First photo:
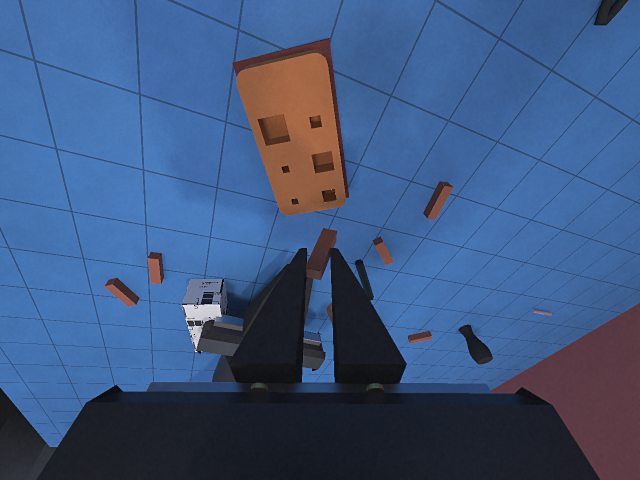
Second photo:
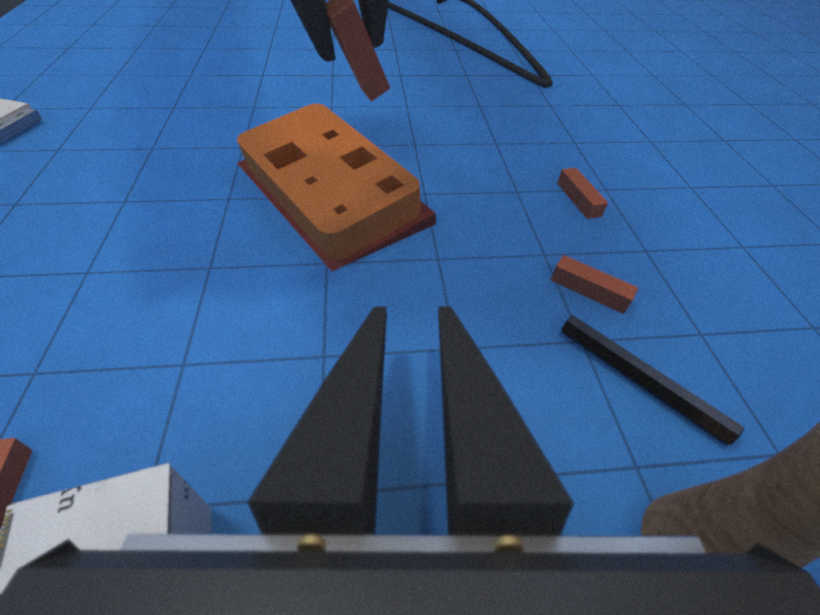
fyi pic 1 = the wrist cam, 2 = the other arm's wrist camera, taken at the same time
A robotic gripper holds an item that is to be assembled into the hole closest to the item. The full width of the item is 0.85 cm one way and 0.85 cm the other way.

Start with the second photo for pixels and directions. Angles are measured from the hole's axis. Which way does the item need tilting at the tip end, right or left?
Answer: Left
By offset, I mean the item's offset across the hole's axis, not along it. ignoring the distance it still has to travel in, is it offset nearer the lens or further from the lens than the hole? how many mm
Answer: nearer the lens, 1.2 mm
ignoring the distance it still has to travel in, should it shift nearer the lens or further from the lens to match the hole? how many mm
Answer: further from the lens, 1.2 mm
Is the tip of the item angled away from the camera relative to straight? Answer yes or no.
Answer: yes
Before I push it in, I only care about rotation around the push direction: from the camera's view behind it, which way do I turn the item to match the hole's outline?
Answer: Counterclockwise
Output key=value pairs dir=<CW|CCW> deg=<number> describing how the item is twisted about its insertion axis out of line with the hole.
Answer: dir=CW deg=10.3
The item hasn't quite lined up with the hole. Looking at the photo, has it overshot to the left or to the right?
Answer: It has overshot to the left.
